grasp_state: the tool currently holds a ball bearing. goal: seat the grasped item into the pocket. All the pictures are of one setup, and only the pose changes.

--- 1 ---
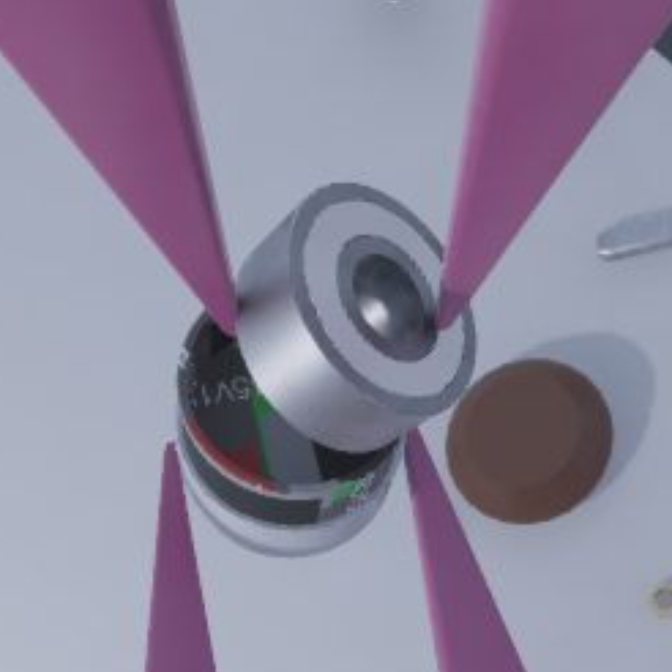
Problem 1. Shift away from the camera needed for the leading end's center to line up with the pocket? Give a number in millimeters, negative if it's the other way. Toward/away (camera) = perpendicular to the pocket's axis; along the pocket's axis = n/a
-2.6
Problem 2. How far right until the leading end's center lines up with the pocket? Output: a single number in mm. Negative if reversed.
-4.7
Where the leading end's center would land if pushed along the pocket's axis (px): [325, 372]

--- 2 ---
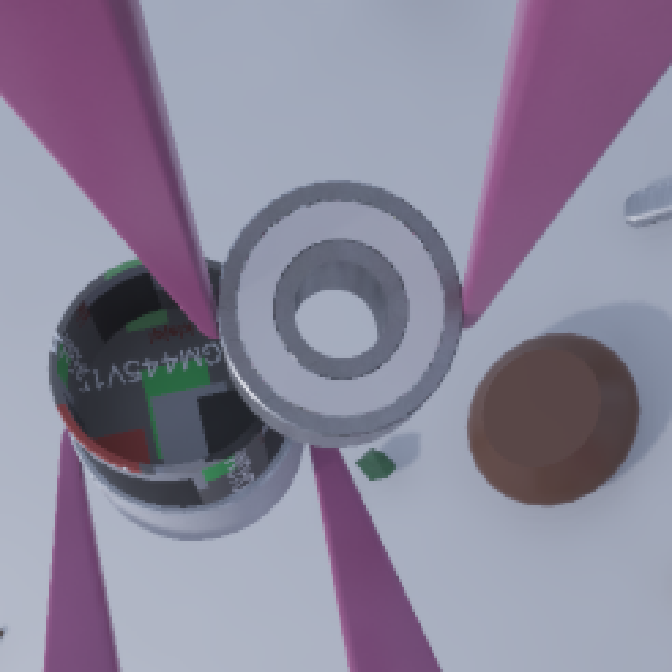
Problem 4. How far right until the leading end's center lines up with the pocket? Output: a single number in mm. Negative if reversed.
-28.4
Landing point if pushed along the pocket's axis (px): [335, 350]
